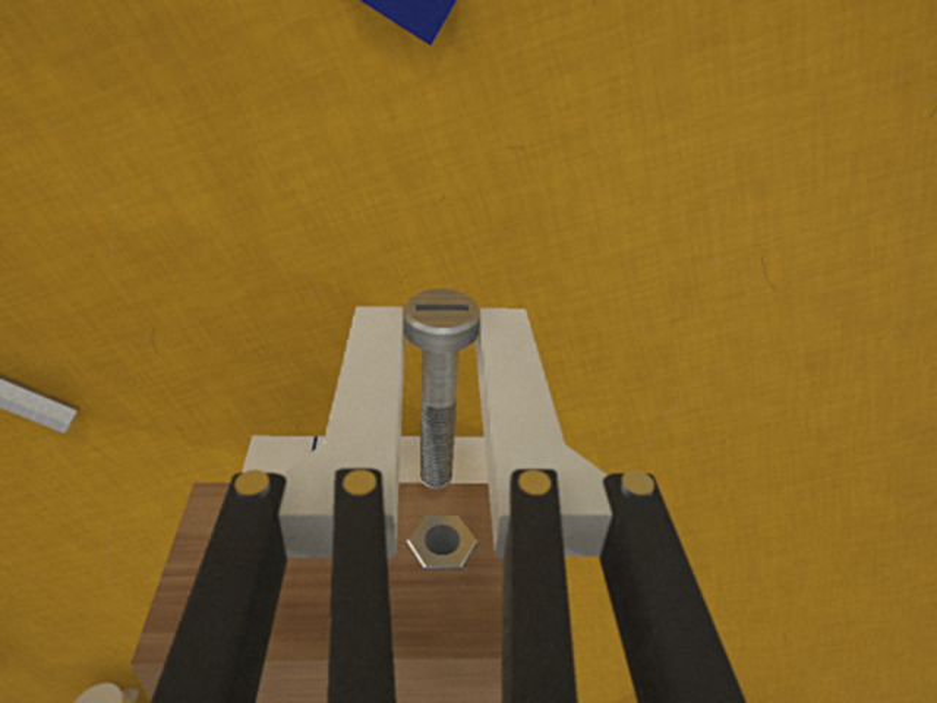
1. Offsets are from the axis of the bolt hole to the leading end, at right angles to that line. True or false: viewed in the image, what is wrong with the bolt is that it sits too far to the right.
False
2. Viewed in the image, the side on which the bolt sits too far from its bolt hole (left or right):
Left
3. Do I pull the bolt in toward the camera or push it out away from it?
Pull it in toward the camera, 11.2 mm.
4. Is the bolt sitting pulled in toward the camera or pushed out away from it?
Pushed out away from the camera, 11.2 mm.
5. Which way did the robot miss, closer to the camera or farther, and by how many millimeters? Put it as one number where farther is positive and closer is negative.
+11.2 mm
